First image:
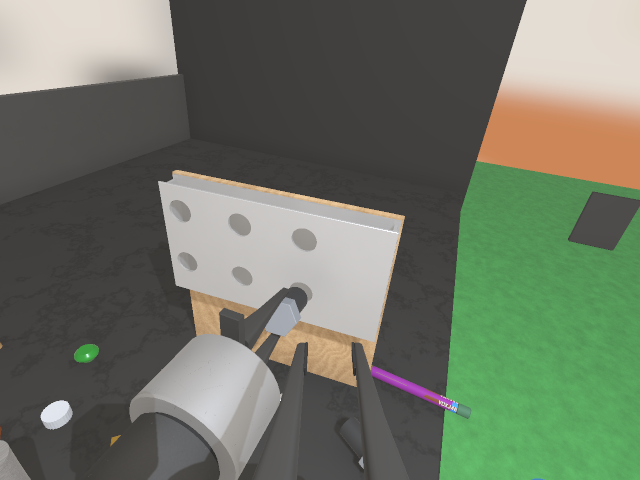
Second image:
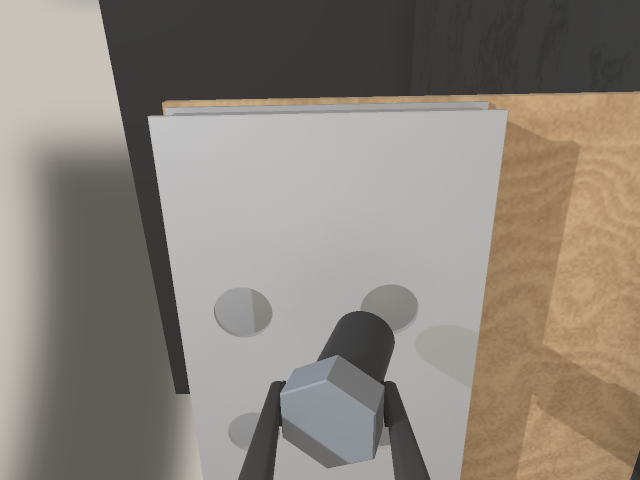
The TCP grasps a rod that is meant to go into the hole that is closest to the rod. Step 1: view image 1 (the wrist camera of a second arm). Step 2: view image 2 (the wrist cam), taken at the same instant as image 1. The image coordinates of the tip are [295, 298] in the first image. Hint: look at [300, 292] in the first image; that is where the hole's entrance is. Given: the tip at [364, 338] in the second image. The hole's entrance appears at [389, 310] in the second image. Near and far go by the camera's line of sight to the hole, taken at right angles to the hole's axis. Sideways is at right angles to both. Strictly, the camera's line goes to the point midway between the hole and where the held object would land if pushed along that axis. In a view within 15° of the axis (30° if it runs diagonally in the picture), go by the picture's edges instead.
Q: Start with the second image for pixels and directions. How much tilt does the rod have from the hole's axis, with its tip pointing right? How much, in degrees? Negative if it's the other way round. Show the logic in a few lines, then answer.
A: Tip at [364, 338]
30 mm back along its center line: [341, 391]
If it were straight, that would be at [373, 395]
The difference has a component of 30.3 px left
At about 3.3 px/mm, that's 30.3 / 3.3 = 9.2 mm
Its rear end leans asin(9.2 / 30) = 18° that way, so its tip points right
Answer: 18
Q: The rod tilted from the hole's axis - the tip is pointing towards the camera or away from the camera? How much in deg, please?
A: away, 5 deg
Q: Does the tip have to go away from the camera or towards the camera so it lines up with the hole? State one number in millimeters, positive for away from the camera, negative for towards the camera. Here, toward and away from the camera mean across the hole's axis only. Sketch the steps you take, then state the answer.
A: The second image: tip at [364, 338], hole at [389, 310]
The first image: tip at [295, 298], hole at [300, 292]
Let g be the gap along the axis, d the offset away from the second image's camera, and s the offset to the right in the second image
s ≈ -11.6 mm
In the second image it looks 7.4 mm out along the axis: 0.53 g + 0.84 d + 0.05 s = 7.4
In the first image it looks -1.2 mm across the axis (right is positive): -0.85 d + 0.53 s = -1.2
Solving: g = 24.3 mm, d = -5.8 mm
Answer: 5.8
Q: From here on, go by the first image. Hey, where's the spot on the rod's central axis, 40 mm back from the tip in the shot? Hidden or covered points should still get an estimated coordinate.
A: [280, 315]
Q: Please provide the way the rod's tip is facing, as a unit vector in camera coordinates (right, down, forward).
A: [0.24, -0.18, 0.95]
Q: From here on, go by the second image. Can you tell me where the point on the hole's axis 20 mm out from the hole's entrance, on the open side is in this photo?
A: [397, 338]
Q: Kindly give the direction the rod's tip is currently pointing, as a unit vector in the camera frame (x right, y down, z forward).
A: [0.31, -0.36, 0.88]
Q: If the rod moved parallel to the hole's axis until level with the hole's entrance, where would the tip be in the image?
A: [358, 303]
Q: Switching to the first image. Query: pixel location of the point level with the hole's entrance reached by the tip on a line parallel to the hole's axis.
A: [304, 282]
